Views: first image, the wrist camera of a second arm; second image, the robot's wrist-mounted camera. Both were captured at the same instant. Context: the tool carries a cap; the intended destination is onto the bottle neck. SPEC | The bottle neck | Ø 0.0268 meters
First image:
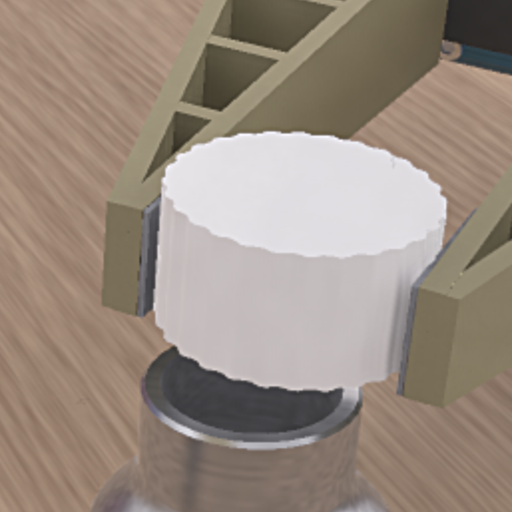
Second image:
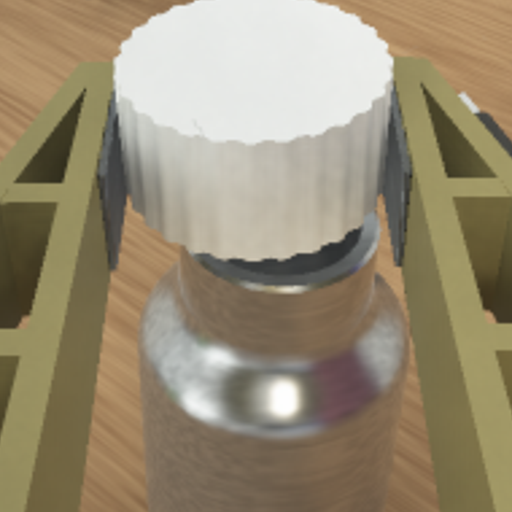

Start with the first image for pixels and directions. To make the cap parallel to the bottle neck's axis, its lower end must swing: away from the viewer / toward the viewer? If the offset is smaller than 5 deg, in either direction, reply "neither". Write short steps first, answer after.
If it were straight, the cap would be seen about 61° from end-on
It's seen about 61° from end-on
Its top leans 61 - 61 = 0°
Final answer: neither

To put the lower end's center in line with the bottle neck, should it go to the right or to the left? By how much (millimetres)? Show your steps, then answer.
Lower end at (290,317), bottle neck at (251,384)
Gap along the axis ≈ 9.1 mm
Pushed straight on, it lands at (285,384)
Its miss has a component of 33.7 px to the right
Scale that way ≈ 8.35 px/mm
Offset = 33.7 / 8.35 = 4.0 mm
Final answer: left, 4.0 mm

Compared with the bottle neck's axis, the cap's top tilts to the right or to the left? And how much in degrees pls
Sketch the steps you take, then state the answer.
Lower end at (290,317)
10 mm back along its center line: (298,242)
If it were straight, that would be at (296,241)
The difference has a component of 2.7 px to the right
At about 8.7 px/mm, that's 2.7 / 8.7 = 0.3 mm
Its top leans asin(0.3 / 10) = 2° that way, so its lower end points to the left
Final answer: right, 2 deg
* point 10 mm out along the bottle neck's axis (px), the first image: (256,311)
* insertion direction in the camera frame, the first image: [-0.04, 0.88, 0.47]
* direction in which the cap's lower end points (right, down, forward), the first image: [-0.07, 0.87, 0.48]
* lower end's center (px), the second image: (254,172)
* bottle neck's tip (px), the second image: (279,217)
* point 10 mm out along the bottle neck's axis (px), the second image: (282,157)
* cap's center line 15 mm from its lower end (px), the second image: (253,72)
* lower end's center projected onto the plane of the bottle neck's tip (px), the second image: (252,227)

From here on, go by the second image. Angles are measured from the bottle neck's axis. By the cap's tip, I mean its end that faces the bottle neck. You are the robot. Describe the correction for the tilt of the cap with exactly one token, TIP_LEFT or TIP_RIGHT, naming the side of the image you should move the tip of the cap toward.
TIP_LEFT

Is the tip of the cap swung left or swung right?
It's swung right.
